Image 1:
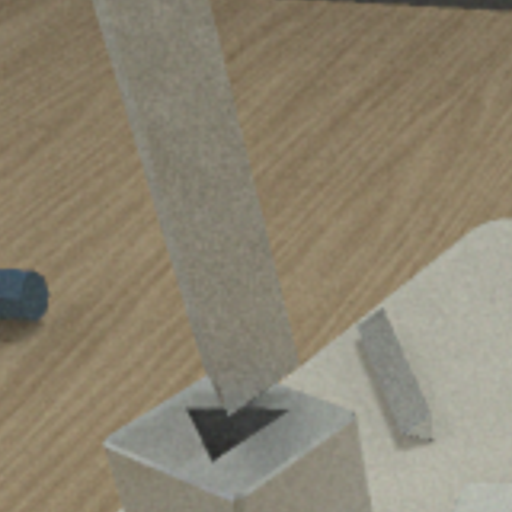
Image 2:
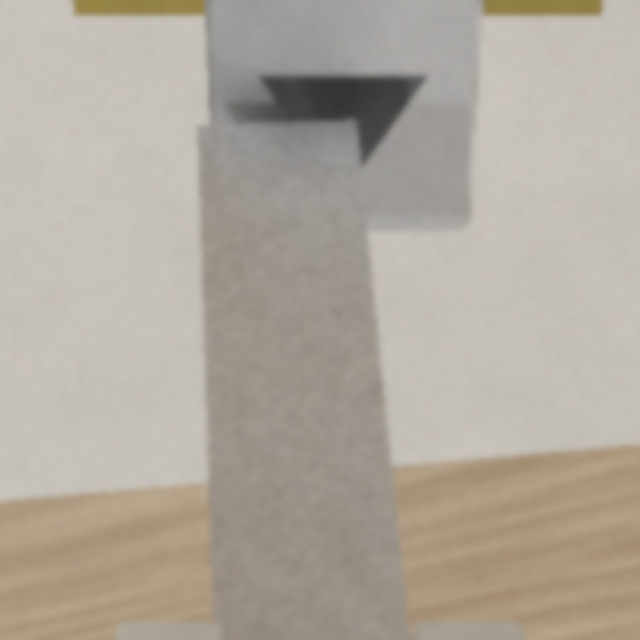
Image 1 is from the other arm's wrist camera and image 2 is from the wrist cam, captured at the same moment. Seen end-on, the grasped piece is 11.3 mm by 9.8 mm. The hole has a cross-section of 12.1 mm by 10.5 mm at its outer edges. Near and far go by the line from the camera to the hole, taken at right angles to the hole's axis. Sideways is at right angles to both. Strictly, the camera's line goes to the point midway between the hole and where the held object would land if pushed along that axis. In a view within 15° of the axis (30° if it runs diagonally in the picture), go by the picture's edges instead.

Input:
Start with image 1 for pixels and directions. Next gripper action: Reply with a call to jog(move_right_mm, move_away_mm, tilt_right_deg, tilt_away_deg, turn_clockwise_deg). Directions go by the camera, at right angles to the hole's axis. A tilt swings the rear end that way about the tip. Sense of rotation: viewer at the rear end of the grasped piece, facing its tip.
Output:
jog(-2.6, -4.4, 2, 2, 0)
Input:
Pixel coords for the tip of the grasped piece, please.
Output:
(245, 386)
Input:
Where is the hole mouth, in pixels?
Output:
(230, 426)
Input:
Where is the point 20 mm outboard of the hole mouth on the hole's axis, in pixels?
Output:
(190, 263)
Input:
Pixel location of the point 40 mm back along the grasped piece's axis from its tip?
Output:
(147, 39)
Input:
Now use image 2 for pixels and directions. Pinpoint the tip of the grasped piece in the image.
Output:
(277, 156)
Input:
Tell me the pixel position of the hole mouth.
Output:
(343, 117)
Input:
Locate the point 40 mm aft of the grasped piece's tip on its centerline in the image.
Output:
(303, 551)
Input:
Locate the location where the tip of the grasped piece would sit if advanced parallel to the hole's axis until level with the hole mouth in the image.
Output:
(277, 139)
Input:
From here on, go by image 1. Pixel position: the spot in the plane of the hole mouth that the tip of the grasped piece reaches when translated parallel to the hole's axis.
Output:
(248, 400)
